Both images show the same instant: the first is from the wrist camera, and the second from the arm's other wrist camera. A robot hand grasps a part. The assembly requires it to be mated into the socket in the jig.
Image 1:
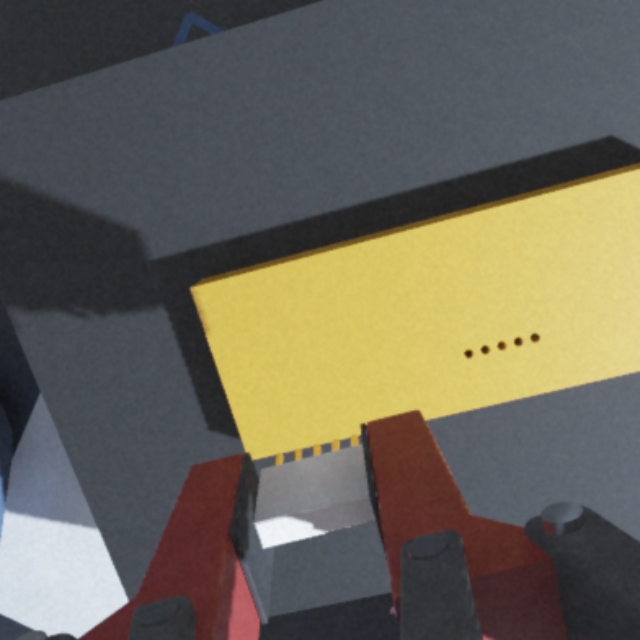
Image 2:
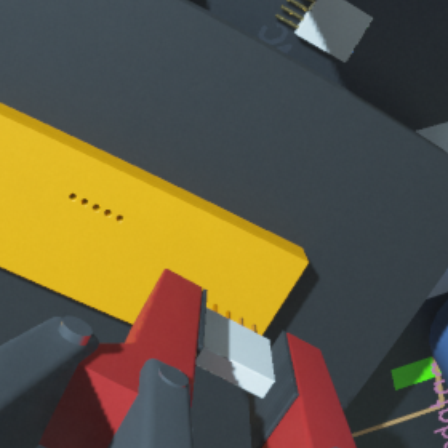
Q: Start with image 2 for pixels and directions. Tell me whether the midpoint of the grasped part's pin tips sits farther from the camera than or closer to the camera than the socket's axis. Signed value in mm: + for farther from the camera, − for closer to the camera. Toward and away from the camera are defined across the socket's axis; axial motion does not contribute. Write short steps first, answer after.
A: Image 2: leading end at (228, 313), socket at (96, 208)
Image 1: leading end at (316, 447), socket at (501, 345)
Let g be the gap along the axis, d the offset away from image 2's camera, and s the offset to the right in image 2
s ≈ 34.2 mm
In image 2 it looks 14.4 mm out along the axis: 0.35 g + 0.9 d - 0.25 s = 14.4
In image 1 it looks 8.0 mm out along the axis: 0.27 g - 0.9 d + 0.34 s = 8.0
Solving: g = 31.2 mm, d = 13.4 mm
Answer: +13.4

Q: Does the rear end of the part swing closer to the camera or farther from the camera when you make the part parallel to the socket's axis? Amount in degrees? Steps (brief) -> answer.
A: If it were straight, the part would be seen about 29° from end-on
It's seen about 23° from end-on
Its rear end leans 29 - 23 = 6° closer to the camera, so its leading end points farther from the camera
Answer: farther, 6 deg

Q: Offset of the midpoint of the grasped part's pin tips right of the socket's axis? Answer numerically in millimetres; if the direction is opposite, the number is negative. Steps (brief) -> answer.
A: Leading end at (228, 313), socket at (96, 208)
Gap along the axis ≈ 31.3 mm
Pushed straight in, it lands at (219, 258)
Its miss has a component of 125.8 px right
Scale that way ≈ 3.68 px/mm
Offset = 125.8 / 3.68 = 34.2 mm
Answer: +34.2

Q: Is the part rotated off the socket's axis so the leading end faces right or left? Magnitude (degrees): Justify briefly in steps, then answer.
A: Leading end at (228, 313)
20 mm back along its center line: (228, 350)
If it were straight, that would be at (235, 359)
The difference has a component of 8.0 px left
At about 4.76 px/mm, that's 8.0 / 4.76 = 1.7 mm
Its rear end leans asin(1.7 / 20) = 5° that way, so its leading end points right
Answer: right, 5 deg
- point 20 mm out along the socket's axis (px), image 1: (509, 373)
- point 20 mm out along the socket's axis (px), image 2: (87, 236)
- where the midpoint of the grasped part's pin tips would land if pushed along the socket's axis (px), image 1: (335, 393)

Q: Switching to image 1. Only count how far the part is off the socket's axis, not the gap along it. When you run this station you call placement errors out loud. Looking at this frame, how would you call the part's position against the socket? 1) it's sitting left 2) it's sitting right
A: 1

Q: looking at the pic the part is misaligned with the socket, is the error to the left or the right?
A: to the left
